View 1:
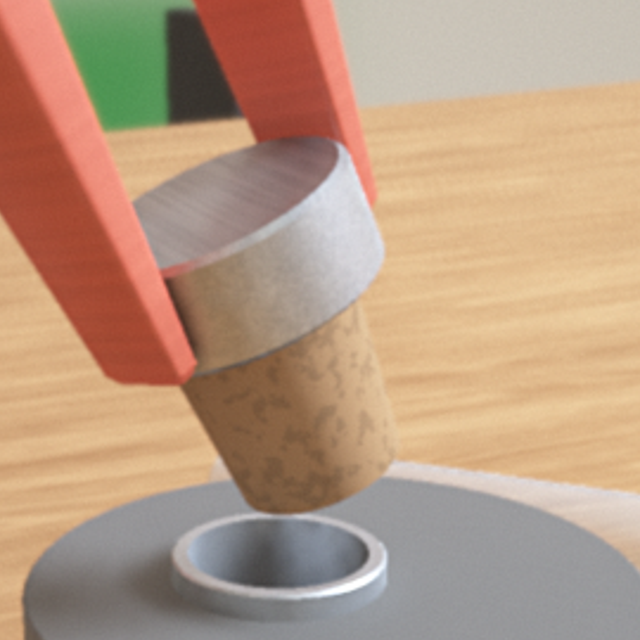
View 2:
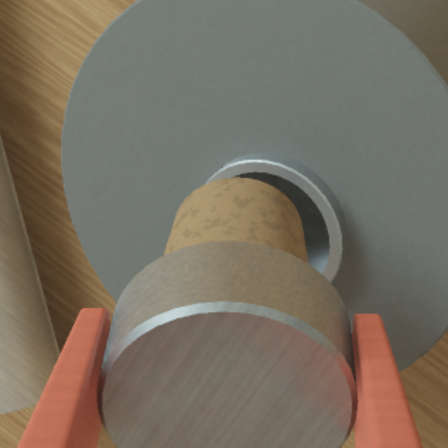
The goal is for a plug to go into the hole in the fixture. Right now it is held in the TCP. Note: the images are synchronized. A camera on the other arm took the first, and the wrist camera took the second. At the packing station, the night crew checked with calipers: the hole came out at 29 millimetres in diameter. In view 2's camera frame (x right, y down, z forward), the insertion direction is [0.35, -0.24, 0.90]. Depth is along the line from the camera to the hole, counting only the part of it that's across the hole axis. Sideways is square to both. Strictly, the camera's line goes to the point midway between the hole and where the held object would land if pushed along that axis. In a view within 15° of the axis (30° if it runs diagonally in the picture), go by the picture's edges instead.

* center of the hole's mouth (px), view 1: (277, 551)
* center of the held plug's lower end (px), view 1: (320, 465)
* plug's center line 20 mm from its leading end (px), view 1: (273, 355)
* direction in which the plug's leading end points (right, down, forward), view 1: [0.42, 0.80, 0.44]
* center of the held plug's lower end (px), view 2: (238, 231)
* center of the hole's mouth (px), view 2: (264, 236)
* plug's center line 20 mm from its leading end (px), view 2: (233, 299)
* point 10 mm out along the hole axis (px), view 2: (247, 255)
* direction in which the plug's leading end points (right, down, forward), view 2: [0.01, -0.44, 0.90]
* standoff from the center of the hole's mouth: 16.6 mm
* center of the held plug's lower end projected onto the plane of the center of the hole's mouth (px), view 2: (267, 200)
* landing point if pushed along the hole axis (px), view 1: (318, 565)

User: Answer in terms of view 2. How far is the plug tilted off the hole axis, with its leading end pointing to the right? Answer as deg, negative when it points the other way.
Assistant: -23

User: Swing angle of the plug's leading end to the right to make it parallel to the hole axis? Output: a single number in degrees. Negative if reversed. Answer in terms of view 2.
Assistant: +23

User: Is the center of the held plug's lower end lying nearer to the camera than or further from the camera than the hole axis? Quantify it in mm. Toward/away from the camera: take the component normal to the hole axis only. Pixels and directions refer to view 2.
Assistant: 7.0 mm nearer

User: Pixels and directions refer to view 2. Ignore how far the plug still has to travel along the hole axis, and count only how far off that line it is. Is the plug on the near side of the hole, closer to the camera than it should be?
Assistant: Yes
